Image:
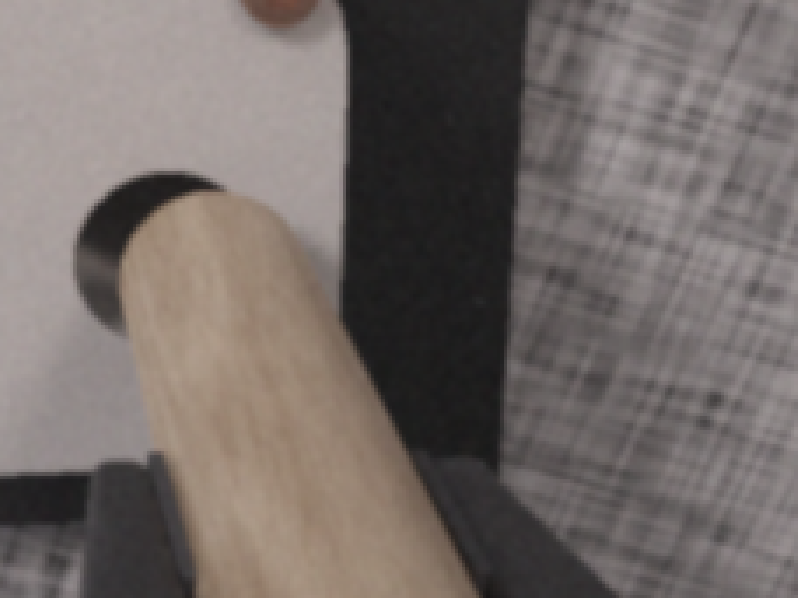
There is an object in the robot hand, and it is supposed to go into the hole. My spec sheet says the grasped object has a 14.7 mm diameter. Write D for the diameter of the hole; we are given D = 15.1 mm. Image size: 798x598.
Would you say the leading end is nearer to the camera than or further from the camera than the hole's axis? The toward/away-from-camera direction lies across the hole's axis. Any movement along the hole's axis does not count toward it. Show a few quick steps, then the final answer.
Leading end at (213,280), hole at (166,259)
Gap along the axis ≈ 3.9 mm
Pushed straight in, it lands at (207,263)
Its miss has a component of 16.3 px further from the camera
Scale that way ≈ 11.57 px/mm
Offset = 16.3 / 11.57 = 1.4 mm
Answer: further
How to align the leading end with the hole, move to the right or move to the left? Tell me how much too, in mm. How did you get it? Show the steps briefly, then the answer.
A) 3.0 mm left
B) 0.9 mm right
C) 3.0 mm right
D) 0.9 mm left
Leading end at (213,280), hole at (166,259)
Gap along the axis ≈ 3.9 mm
Pushed straight in, it lands at (207,263)
Its miss has a component of 37.8 px to the right
Scale that way ≈ 12.49 px/mm
Offset = 37.8 / 12.49 = 3.0 mm
Answer: A
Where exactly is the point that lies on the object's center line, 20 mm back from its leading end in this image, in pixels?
(249,383)
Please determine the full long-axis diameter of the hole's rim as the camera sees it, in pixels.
188 px
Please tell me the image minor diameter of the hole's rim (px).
173 px
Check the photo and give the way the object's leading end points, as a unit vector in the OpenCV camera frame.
[-0.02, -0.32, 0.95]
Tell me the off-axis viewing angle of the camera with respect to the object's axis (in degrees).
22 degrees
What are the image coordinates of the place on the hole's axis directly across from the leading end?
(171,277)
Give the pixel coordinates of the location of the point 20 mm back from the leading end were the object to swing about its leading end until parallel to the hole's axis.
(252,386)
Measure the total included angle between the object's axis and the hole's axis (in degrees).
1 degree
